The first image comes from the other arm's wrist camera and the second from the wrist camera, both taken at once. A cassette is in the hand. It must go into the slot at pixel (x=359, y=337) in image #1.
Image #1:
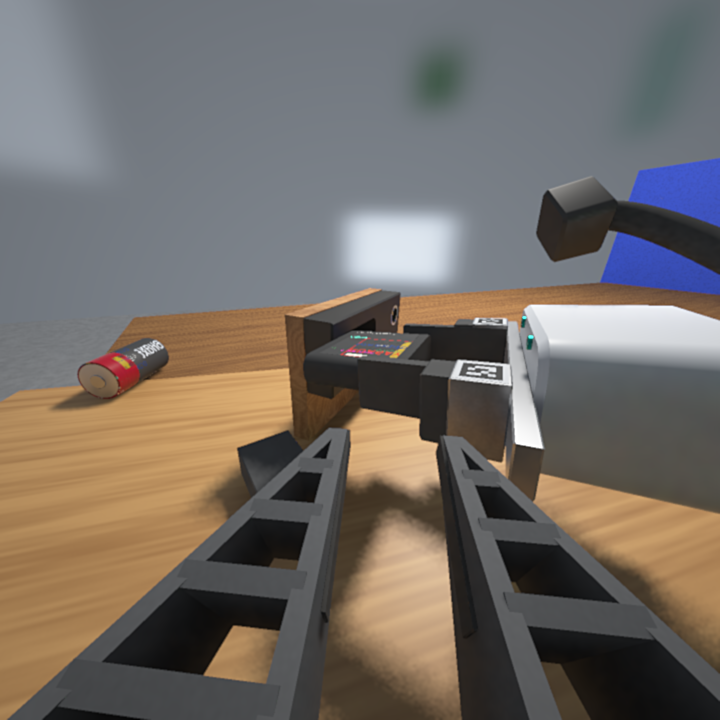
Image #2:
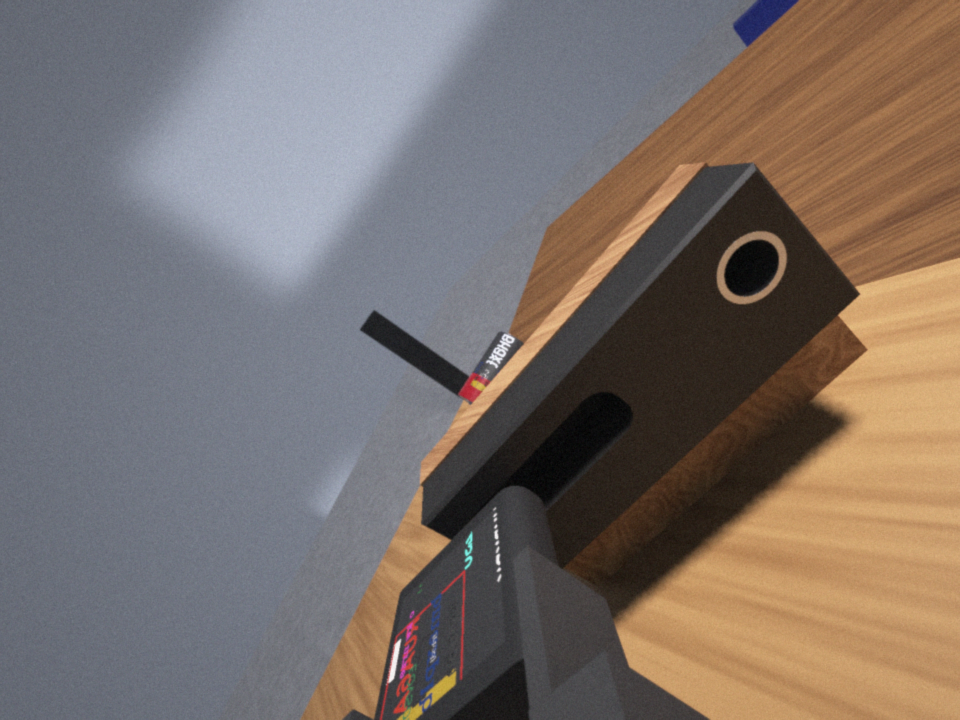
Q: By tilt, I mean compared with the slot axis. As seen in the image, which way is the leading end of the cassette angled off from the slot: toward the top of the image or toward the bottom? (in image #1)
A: bottom
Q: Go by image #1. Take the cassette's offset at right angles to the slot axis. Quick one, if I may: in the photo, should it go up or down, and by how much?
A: Up, 12 mm
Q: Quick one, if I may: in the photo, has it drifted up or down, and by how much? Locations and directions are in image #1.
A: Down, 12 mm
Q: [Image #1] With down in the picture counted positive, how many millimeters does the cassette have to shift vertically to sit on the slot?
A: -12 mm
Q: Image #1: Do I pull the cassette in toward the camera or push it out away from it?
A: Push it out away from the camera, 33 mm.
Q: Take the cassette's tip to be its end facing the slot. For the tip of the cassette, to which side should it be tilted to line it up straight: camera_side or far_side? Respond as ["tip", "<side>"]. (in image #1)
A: ["tip", "camera_side"]
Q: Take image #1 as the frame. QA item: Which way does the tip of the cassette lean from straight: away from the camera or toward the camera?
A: The tip leans 2° away from the camera.
